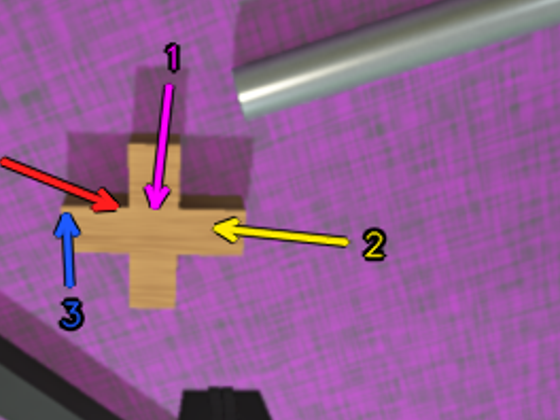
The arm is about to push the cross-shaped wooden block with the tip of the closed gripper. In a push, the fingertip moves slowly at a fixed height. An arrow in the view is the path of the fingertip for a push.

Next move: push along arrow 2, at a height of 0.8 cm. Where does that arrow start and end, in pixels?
From (345, 242) to (217, 228)

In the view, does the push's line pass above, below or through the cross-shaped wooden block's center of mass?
Through it

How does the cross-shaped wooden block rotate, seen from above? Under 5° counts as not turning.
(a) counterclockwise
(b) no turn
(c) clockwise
b
